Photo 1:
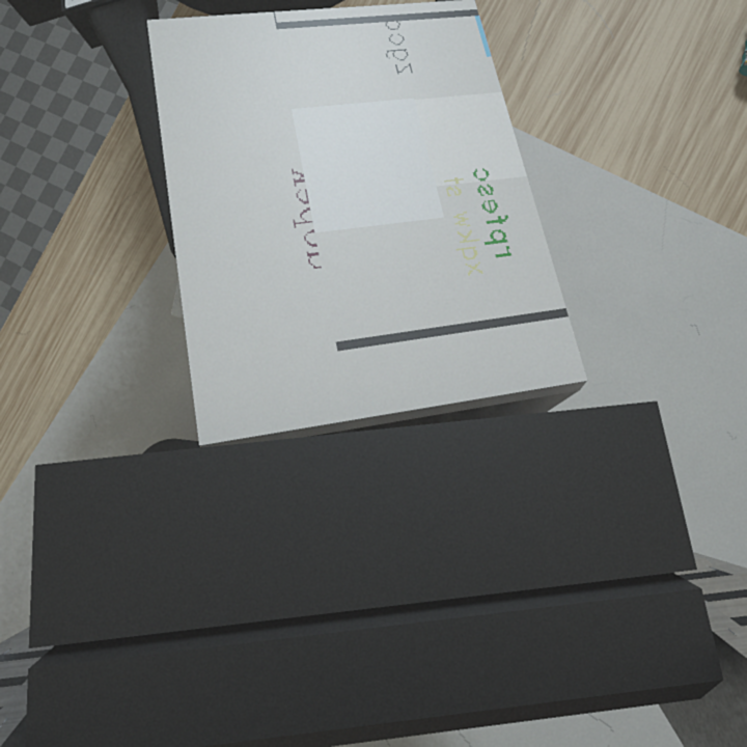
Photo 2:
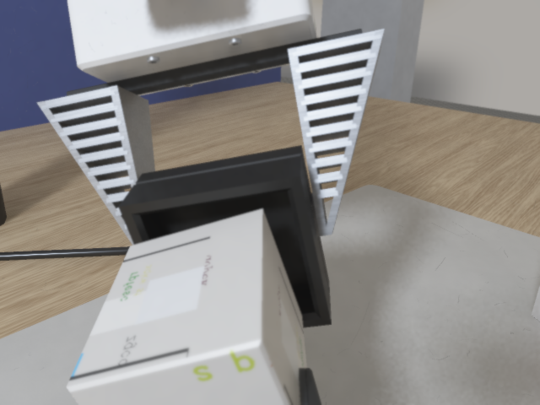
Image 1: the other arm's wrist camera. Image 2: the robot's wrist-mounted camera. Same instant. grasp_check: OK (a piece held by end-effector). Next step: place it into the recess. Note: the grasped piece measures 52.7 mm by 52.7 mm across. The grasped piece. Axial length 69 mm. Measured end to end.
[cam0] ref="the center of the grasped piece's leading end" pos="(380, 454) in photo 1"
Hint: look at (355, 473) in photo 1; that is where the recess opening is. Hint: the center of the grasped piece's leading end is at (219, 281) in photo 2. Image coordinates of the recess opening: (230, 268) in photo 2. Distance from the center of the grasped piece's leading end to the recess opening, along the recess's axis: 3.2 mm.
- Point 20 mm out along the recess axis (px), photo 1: (343, 357)
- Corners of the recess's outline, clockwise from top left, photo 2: (138, 217), (287, 193), (315, 315), (183, 331)
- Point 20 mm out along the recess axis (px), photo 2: (222, 301)
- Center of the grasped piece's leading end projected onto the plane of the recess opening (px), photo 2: (221, 276)
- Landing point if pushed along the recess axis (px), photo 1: (382, 472)
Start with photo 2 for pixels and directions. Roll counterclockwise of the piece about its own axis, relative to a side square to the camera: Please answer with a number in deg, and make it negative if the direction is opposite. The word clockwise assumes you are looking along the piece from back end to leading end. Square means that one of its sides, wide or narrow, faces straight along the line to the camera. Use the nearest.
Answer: +26
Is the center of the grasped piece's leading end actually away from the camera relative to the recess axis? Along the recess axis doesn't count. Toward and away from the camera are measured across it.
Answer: Yes
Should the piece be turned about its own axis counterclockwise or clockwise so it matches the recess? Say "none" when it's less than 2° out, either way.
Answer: Clockwise
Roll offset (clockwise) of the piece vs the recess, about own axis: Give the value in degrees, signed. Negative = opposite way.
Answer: -5
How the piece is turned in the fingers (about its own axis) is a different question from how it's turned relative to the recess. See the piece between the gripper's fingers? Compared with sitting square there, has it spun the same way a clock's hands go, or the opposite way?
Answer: It has spun the opposite way to a clock's hands, by 16°.
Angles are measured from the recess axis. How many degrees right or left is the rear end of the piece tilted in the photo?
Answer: 4° right.
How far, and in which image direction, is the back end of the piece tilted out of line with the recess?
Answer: 4° to the right
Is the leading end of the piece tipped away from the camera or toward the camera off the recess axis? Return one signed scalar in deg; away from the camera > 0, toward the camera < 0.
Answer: +2
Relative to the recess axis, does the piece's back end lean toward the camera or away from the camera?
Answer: Toward
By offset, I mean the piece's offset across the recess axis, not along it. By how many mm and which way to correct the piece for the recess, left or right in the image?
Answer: 2.9 mm right
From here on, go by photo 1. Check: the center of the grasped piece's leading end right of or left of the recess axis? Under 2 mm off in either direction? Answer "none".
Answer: Right
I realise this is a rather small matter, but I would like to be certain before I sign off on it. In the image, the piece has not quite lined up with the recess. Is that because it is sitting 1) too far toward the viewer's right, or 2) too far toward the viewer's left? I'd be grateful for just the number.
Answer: 1
